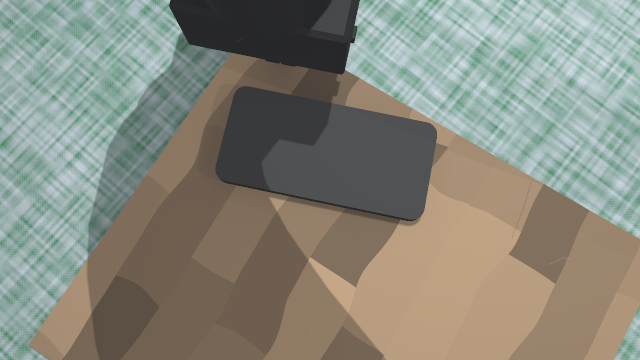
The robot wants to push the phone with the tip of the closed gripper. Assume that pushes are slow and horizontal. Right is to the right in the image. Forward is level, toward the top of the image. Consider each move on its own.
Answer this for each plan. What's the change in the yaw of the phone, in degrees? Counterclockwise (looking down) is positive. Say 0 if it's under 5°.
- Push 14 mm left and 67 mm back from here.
29
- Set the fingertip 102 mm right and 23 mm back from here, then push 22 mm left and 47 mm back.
-18
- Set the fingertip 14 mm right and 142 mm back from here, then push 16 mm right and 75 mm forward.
0
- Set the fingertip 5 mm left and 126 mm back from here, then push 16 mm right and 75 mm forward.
-30
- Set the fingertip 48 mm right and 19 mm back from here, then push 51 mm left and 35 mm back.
23
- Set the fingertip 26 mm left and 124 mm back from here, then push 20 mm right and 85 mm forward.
-38
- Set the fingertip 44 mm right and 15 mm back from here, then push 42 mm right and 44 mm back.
-13
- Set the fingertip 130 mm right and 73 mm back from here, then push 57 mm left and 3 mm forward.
0
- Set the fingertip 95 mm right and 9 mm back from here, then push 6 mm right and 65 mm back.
-19
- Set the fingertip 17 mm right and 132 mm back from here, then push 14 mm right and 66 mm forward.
0
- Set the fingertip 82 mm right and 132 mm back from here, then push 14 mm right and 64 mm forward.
31
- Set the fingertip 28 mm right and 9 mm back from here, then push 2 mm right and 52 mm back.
0
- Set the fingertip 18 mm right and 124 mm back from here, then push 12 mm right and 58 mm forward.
0
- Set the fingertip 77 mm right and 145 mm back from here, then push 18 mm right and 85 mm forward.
35
